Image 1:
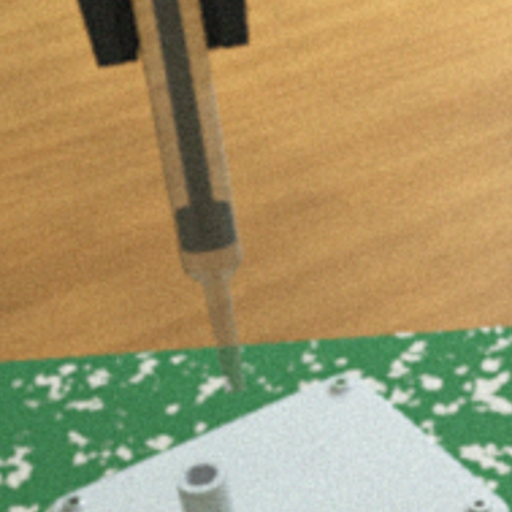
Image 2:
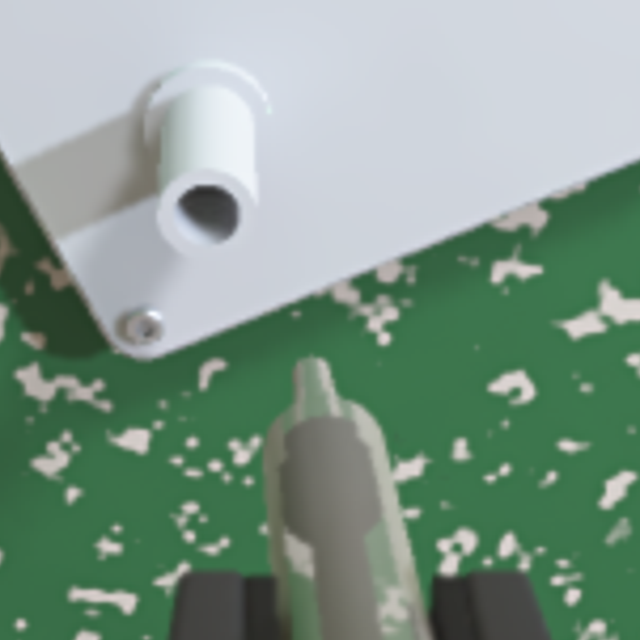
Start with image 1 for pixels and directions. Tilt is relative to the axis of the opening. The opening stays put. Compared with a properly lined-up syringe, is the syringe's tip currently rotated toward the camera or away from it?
The tip is rotated 14° toward the camera.
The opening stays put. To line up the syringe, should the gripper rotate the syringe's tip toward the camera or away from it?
Rotate the tip 14° away from the camera.
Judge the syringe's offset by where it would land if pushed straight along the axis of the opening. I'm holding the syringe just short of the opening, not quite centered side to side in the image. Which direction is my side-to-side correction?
Leftward.
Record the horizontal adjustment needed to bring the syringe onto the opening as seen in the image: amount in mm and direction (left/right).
9 mm left
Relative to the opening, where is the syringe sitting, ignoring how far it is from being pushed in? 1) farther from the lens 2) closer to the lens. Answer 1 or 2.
2
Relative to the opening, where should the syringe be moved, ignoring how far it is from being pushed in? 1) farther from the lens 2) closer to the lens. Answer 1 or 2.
1
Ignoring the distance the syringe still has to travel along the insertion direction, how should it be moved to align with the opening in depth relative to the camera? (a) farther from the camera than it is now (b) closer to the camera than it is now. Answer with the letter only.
a
